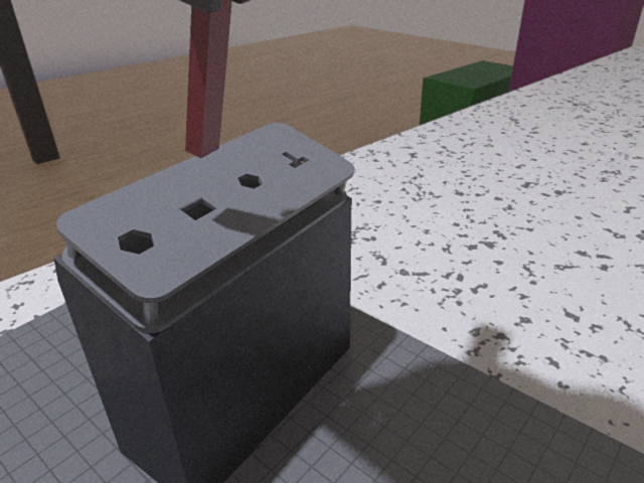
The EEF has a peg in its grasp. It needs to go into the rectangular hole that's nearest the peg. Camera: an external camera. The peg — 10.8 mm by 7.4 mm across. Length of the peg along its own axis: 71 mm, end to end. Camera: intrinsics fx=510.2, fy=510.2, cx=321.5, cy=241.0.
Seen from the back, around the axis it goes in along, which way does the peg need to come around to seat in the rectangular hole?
Clockwise
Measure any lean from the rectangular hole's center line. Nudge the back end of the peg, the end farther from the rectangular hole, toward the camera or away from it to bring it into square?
Toward the camera
